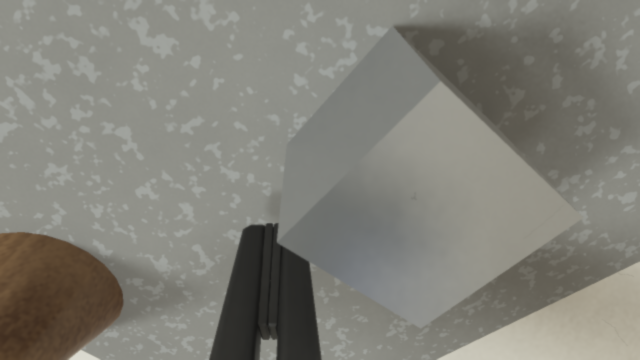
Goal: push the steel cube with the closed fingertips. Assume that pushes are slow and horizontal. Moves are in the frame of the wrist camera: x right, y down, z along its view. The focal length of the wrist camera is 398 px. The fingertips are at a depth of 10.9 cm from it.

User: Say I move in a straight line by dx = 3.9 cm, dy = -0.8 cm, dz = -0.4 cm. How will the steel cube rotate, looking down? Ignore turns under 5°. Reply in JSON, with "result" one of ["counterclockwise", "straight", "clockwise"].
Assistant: {"result": "counterclockwise"}
